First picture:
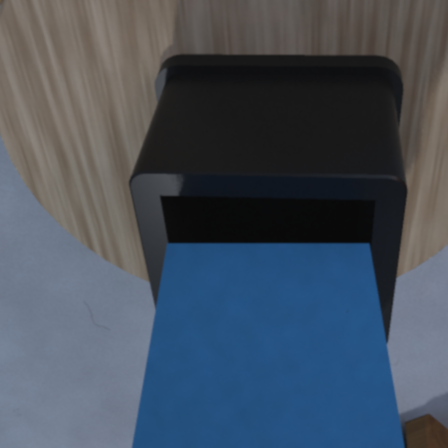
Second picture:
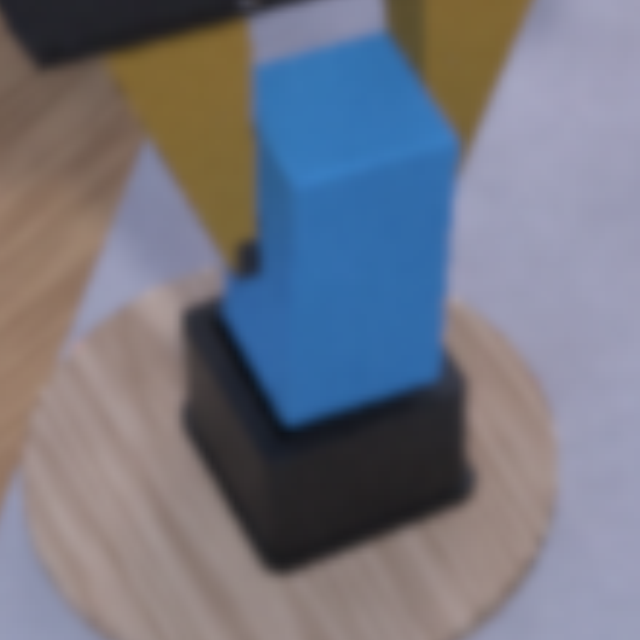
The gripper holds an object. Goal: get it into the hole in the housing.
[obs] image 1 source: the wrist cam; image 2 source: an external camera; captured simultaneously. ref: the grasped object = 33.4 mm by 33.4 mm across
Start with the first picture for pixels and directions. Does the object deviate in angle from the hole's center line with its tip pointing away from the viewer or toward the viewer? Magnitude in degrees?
1° away

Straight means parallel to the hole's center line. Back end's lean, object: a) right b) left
a

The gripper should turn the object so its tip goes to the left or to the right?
So the tip goes to the right.

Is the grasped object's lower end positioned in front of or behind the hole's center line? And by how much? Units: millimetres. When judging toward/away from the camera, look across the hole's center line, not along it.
4.1 mm behind

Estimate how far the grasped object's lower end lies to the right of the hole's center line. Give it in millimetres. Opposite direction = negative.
0.3

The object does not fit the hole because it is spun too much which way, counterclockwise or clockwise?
clockwise

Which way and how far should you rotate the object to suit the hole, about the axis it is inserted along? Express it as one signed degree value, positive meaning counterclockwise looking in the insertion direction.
+2°
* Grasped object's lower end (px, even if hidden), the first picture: [268, 304]
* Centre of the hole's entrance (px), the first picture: [269, 271]
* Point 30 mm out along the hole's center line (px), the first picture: [255, 422]
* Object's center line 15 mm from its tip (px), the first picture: [268, 375]
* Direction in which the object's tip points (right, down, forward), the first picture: [0.00, -0.61, 0.79]
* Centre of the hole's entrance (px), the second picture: [322, 348]
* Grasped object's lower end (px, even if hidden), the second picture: [330, 348]
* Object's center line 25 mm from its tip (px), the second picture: [334, 263]
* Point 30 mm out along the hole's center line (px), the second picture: [318, 251]
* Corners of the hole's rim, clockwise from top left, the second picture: [206, 318], [363, 259], [440, 378], [279, 441]
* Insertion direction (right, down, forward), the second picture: [0.01, 0.64, 0.77]
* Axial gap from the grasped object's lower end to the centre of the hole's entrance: 4.4 mm
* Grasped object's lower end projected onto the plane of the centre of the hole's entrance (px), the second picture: [330, 362]
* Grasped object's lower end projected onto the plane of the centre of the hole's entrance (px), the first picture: [269, 286]
